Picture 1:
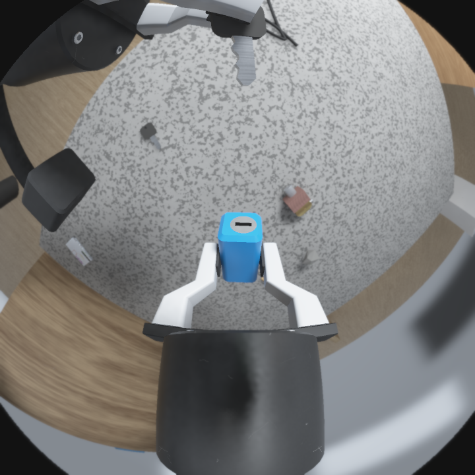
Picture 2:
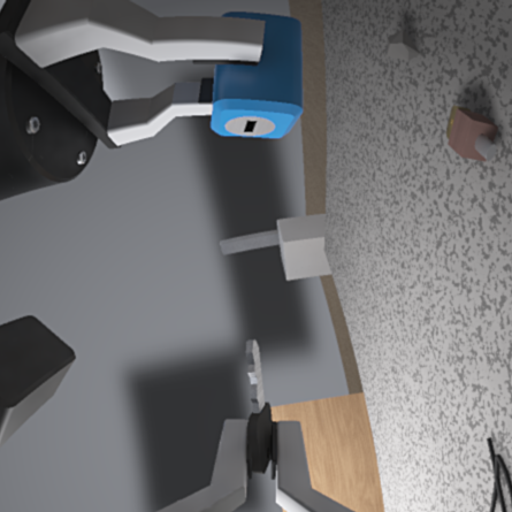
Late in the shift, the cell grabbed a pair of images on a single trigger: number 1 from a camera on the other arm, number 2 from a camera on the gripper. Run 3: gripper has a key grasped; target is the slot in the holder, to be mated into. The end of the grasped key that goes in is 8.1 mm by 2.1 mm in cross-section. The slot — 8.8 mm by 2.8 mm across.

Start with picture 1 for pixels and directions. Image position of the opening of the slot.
(243, 224)
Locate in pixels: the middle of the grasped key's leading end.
(245, 85)
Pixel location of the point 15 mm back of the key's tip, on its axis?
(242, 51)
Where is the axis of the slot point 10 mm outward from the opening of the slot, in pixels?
(243, 208)
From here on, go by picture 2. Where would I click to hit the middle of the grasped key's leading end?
(250, 340)
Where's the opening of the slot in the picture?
(250, 126)
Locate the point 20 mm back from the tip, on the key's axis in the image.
(258, 402)
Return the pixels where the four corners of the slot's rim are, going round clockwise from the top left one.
(247, 120), (257, 120), (252, 132), (243, 131)
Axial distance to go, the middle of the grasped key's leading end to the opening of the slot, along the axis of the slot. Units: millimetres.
67.1 mm
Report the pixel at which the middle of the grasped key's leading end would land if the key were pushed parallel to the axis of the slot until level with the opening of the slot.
(254, 126)
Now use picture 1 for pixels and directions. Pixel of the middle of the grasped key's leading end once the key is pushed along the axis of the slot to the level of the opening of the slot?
(243, 222)
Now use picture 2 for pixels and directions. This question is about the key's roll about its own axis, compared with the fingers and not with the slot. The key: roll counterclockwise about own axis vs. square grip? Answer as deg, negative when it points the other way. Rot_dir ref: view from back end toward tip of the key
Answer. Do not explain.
13
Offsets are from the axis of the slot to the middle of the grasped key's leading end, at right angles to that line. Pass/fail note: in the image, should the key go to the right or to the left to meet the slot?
To the left
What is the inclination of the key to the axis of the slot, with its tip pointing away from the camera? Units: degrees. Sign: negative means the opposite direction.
4
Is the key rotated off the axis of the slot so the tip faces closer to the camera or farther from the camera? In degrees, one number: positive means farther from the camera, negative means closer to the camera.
4
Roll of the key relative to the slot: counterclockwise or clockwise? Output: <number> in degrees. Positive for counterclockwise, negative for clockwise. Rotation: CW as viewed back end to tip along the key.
23
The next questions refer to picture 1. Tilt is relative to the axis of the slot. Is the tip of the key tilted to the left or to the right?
The tip is tilted to the right.
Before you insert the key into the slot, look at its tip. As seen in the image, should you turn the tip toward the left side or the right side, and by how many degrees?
The left side, 5 degrees
